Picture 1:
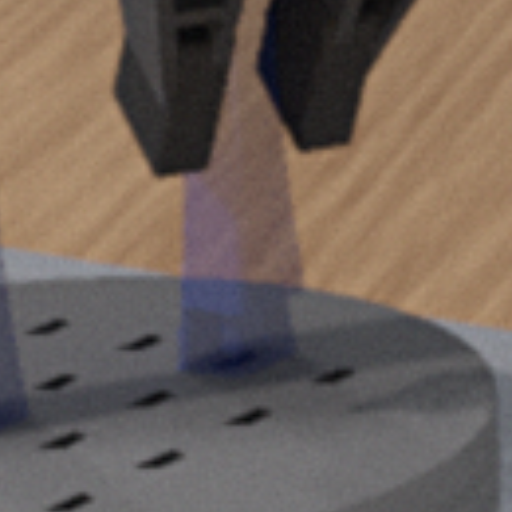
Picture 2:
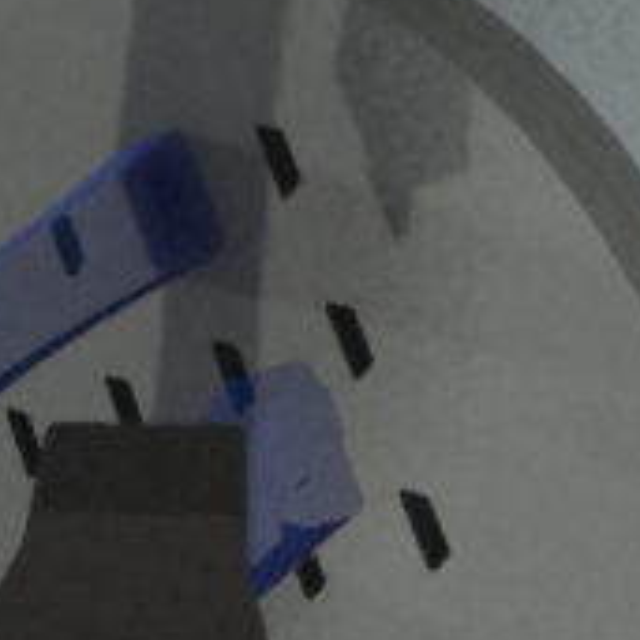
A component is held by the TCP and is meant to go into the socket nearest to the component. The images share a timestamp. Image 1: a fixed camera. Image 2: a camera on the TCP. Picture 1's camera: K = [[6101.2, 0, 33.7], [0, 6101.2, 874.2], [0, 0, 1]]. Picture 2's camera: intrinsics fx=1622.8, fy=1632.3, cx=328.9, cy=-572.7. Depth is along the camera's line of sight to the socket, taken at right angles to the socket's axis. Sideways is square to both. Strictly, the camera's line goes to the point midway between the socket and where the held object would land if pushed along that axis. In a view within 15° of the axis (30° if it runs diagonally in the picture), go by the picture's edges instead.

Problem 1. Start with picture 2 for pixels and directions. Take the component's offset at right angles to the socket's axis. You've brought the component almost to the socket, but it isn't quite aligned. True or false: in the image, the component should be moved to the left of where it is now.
True
